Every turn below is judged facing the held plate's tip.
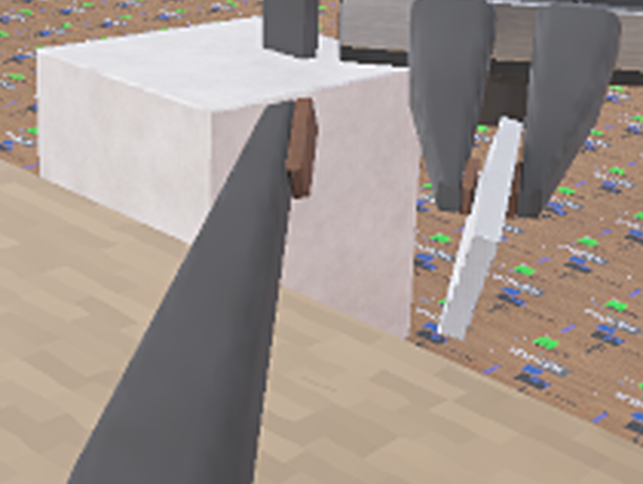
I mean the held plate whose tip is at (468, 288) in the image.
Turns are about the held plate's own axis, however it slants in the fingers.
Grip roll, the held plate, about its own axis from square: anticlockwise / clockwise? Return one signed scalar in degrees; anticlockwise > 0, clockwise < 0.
-14.7
